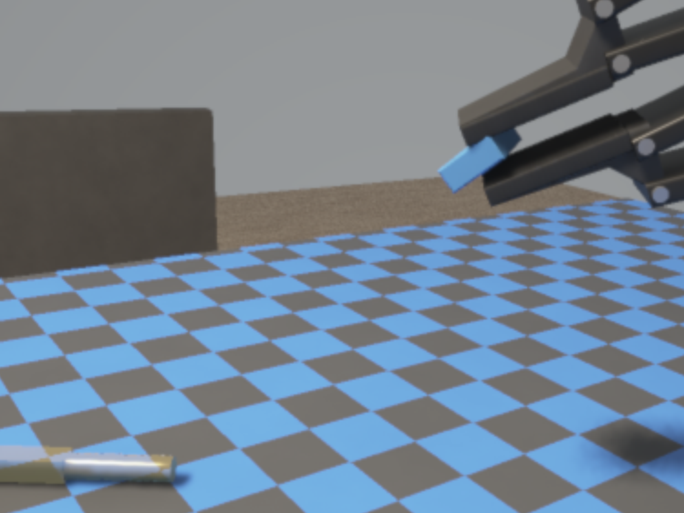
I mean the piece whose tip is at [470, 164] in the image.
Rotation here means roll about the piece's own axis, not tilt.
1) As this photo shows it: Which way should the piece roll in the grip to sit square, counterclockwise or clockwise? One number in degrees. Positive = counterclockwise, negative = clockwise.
-16

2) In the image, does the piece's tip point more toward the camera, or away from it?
toward

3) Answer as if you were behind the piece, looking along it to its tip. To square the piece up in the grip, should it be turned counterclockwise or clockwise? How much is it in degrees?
counterclockwise, 16°

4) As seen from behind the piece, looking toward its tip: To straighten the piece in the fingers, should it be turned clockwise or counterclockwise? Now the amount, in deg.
counterclockwise, 16°
